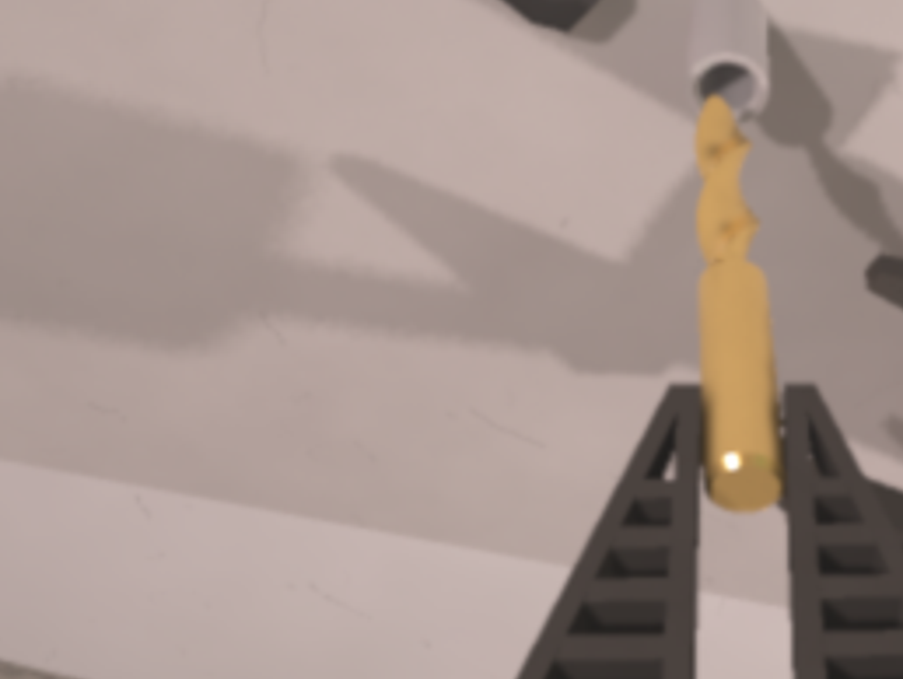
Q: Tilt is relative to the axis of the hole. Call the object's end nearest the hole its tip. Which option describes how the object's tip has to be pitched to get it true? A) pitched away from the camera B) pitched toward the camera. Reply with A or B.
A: B
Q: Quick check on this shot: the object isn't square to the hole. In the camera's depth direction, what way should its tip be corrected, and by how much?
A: Toward the camera, 6°
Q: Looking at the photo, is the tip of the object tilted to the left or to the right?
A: To the left.
